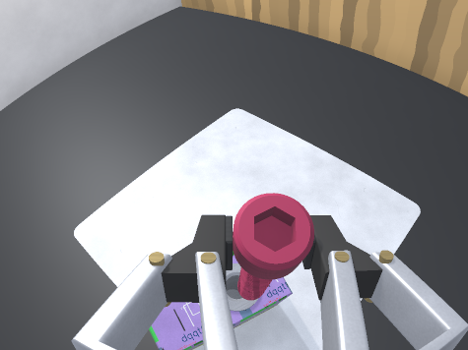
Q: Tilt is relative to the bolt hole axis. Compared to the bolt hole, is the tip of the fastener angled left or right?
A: Right.

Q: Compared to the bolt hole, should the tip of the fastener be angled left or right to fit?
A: Left.

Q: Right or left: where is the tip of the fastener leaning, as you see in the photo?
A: right

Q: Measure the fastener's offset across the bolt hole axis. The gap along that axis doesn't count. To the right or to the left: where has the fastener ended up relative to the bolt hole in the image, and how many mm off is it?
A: To the right, 5.8 mm

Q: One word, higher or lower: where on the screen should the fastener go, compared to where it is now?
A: higher
